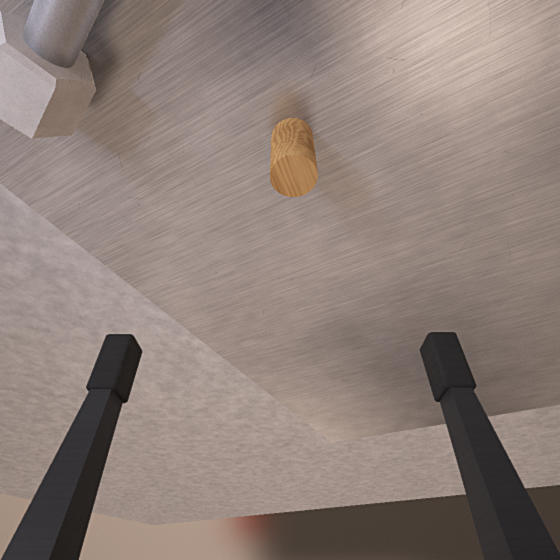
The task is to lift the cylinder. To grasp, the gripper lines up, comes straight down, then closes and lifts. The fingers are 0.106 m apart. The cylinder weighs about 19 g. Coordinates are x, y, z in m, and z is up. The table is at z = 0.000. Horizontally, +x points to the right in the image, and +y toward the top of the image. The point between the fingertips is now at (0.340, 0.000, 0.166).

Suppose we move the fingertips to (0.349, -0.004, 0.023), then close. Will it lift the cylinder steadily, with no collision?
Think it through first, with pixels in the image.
Open fingertips: (212, 157) and (375, 155)
Their height above the table: 0.023 m
Way in: clear.
The fingers overlap it by 0.025 m from their tips.
Width at the pads: 0.028 m
Once gripped, the pads press on it head-on.
Weight: about 19 g
Center of mass: (292, 156), 0.000 m horizontally from the middle of where it's gripped
The pads can hold that.
Answer: Yes.

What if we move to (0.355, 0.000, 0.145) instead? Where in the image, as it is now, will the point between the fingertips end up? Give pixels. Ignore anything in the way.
(315, 298)

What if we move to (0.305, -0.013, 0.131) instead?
(203, 291)

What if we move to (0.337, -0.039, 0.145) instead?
(273, 348)

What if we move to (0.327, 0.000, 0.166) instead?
(243, 342)

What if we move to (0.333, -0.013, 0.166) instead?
(261, 359)

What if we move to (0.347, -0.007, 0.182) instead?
(299, 389)
